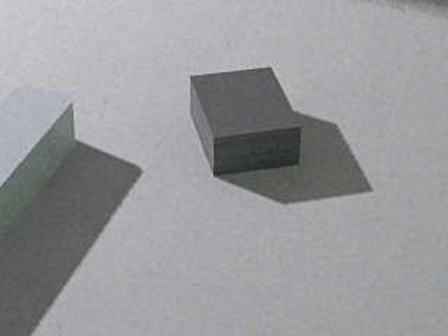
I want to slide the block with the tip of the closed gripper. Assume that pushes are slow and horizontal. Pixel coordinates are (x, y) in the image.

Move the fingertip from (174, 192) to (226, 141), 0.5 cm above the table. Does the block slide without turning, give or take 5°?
No.
